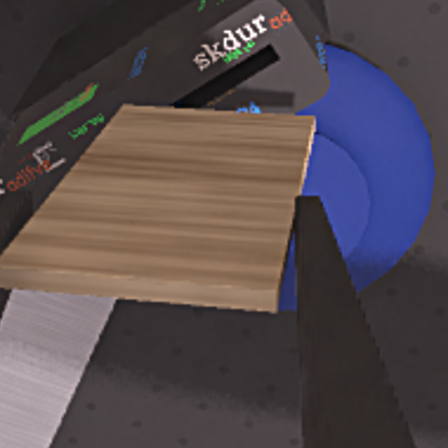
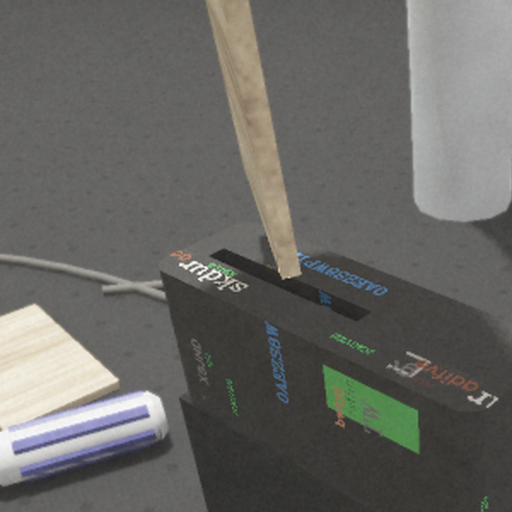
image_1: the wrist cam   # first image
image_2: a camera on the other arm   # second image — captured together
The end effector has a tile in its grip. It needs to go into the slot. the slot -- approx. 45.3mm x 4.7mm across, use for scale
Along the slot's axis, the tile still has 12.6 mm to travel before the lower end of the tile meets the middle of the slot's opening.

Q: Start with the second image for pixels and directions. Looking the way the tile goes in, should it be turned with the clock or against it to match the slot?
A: Against it
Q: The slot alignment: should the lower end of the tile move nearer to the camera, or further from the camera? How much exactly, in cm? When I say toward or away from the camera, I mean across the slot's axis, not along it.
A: nearer, 0.56 cm
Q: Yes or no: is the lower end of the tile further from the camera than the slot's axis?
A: yes
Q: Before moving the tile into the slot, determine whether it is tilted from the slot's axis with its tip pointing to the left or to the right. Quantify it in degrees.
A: right, 3°
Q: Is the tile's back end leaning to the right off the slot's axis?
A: no
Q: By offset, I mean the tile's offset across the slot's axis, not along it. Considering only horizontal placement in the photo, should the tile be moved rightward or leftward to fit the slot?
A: It should be moved rightward.
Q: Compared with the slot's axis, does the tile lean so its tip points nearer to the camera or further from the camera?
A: further
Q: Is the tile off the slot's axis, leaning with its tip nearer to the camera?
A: no
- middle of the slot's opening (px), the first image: [196, 99]
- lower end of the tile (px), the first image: [217, 118]
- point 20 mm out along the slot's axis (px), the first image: [190, 133]
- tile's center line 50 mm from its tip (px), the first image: [172, 209]
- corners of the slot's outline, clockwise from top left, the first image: [116, 137], [270, 43], [281, 58], [127, 151]
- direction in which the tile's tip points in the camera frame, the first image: [0.16, -0.35, 0.92]
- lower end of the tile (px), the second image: [270, 217]
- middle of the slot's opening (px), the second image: [285, 282]
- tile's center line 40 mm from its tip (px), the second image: [228, 21]
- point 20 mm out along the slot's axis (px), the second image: [273, 194]
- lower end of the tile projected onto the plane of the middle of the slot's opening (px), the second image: [278, 270]
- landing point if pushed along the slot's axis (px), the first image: [220, 97]
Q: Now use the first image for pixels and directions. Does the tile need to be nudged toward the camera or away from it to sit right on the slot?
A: Away from it
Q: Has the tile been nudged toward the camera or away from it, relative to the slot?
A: Toward it
